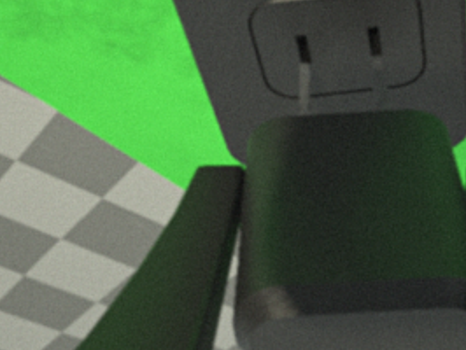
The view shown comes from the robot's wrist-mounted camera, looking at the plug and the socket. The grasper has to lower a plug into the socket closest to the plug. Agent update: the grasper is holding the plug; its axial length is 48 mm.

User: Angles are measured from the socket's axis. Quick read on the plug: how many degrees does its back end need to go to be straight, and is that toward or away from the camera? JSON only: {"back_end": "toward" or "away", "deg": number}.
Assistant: {"back_end": "away", "deg": 5.3}
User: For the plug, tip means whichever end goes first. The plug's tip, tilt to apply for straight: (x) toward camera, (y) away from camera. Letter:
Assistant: x
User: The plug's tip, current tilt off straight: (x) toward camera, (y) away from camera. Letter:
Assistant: y
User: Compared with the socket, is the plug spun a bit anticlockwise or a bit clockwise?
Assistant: clockwise
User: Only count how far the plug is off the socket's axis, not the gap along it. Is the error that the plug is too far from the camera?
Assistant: Yes
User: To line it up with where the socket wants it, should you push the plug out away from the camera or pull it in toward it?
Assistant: Pull in
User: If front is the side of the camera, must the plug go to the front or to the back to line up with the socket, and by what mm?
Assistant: To the front, 3.4 mm.
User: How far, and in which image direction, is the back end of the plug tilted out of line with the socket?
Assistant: 2.1° to the right
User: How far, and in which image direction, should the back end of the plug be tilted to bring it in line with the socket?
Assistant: 2.1° to the left
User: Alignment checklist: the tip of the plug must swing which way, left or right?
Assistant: right
